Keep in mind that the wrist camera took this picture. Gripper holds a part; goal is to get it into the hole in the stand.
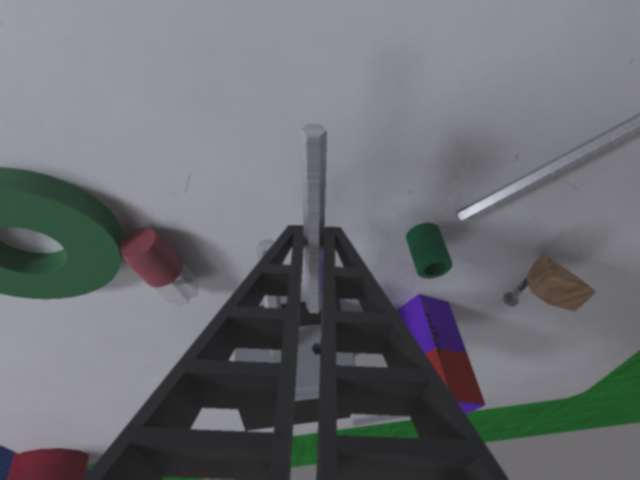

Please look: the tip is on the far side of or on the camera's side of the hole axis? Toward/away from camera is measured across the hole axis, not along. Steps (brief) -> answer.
Tip at [314, 307], hole at [318, 348]
Gap along the axis ≈ 33.2 mm
Pushed straight in, it lands at [312, 351]
Its miss has a component of 3.1 px towards the camera
Scale that way ≈ 2.45 px/mm
Offset = 3.1 / 2.45 = 1.3 mm
=> camera's side

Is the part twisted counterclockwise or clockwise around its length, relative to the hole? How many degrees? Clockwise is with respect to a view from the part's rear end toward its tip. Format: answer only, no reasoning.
clockwise, 9°

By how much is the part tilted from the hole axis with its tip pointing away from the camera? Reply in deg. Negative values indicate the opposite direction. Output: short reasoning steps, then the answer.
If it were straight, the part would be seen about 30° from end-on
It's seen about 27° from end-on
Its rear end leans 30 - 27 = 3° towards the camera, so its tip points away from the camera
=> 3
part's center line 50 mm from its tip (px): [314, 207]
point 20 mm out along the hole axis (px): [320, 323]
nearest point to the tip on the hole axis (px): [321, 304]
